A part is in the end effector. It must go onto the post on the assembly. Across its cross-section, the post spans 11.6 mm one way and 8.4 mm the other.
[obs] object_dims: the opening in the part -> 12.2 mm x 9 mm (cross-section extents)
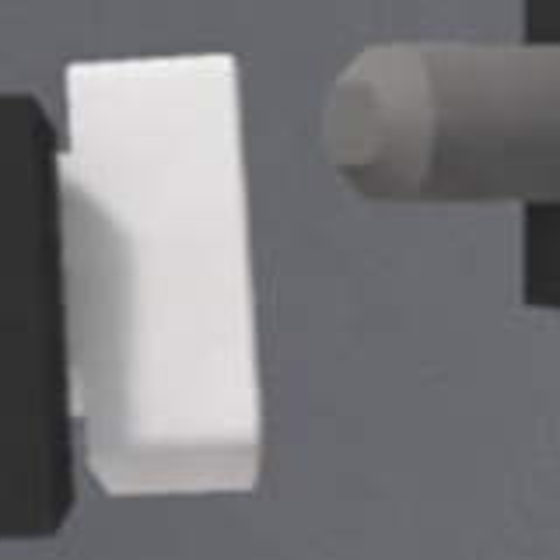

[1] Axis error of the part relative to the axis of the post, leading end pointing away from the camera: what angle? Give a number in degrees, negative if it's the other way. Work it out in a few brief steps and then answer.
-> If it were straight, the part would be seen about 69° from end-on
It's seen about 89° from end-on
Its rear end leans 89 - 69 = 20° away from the camera, so its leading end points toward the camera
=> -20
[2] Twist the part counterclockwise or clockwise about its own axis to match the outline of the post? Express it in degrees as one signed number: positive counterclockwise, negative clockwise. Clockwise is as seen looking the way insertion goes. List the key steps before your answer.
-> Across its leading end, its midline runs from (235, 105) to (260, 475)
Matched to the post, that would run from (235, 99) to (259, 472)
So it's rolled about 14° counterclockwise
=> -14
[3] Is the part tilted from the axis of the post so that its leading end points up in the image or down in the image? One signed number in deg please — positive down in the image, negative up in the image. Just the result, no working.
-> -3
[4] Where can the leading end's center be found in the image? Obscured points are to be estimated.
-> (247, 286)
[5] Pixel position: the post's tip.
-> (350, 123)
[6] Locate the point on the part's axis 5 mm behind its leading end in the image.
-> (152, 291)
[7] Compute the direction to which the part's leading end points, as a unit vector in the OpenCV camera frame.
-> [0.99, -0.06, -0.13]
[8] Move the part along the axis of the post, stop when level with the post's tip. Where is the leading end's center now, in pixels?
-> (357, 284)
